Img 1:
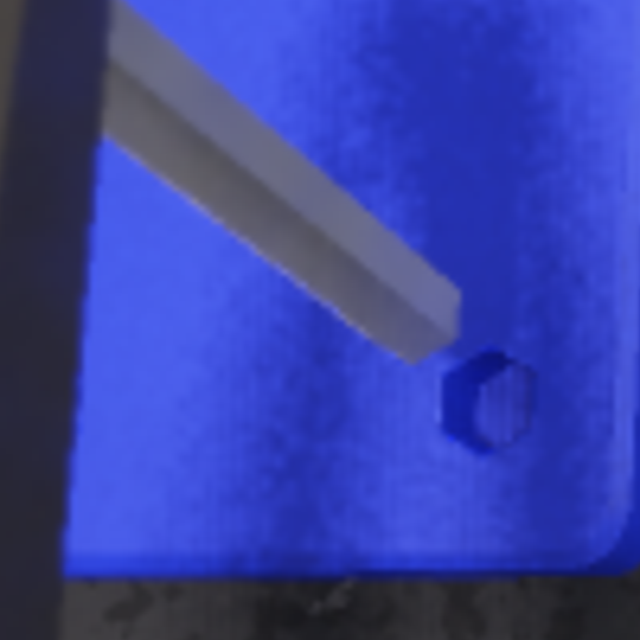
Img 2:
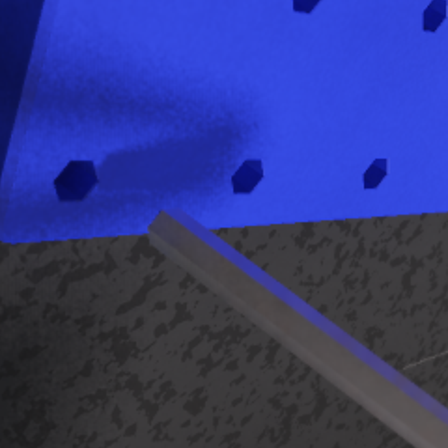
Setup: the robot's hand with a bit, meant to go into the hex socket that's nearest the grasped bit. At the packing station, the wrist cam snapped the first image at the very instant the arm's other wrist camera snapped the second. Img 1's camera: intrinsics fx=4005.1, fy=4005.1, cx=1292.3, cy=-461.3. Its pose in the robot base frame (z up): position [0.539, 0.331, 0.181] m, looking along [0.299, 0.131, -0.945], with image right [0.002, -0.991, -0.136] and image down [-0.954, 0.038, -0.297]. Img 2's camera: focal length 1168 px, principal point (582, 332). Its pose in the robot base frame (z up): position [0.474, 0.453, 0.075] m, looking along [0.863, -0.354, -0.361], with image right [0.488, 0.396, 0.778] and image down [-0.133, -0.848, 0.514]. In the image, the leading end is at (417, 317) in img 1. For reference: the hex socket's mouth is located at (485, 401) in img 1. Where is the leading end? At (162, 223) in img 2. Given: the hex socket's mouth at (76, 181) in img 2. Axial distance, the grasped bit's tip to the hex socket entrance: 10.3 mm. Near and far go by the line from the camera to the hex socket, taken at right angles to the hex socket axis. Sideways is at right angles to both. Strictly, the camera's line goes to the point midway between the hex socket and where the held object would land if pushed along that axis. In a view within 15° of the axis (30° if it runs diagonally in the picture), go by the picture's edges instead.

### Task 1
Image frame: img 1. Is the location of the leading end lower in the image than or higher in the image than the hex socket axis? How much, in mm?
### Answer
higher, 2.9 mm

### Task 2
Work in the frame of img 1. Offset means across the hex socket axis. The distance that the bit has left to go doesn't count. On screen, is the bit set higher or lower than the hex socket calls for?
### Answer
higher

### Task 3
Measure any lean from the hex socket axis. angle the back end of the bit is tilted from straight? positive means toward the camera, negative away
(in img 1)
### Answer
+2°

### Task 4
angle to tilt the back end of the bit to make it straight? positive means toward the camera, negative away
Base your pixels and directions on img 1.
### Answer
-2°

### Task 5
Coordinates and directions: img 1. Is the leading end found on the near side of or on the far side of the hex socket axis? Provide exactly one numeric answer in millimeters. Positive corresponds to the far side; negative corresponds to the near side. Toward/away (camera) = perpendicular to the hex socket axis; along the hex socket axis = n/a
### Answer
+1.1

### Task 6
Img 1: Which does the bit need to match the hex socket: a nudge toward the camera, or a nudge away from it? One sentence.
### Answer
It needs a nudge toward the camera.

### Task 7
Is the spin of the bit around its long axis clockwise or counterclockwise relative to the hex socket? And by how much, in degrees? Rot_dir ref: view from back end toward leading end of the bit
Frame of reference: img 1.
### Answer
0°

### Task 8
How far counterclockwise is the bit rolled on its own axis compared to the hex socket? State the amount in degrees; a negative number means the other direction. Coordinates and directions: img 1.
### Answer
0

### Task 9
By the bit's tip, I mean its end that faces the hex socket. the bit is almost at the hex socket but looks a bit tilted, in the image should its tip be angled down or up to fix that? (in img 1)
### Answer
its tip should be angled up.

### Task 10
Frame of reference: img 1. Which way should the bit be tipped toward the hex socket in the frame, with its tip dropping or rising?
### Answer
rising

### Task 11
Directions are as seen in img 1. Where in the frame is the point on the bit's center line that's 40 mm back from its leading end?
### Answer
(153, 102)

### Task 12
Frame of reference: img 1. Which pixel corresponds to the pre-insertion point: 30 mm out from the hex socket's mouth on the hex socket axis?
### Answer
(264, 338)

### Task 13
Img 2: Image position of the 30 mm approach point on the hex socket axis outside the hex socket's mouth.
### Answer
(266, 323)

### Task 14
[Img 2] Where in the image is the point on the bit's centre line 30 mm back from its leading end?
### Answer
(372, 383)

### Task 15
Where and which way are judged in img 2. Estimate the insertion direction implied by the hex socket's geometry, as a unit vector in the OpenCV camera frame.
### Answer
[-0.78, -0.51, 0.36]

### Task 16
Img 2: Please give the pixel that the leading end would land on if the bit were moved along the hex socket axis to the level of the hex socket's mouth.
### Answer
(101, 179)

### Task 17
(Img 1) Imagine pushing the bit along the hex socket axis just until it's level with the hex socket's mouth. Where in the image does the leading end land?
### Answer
(485, 339)
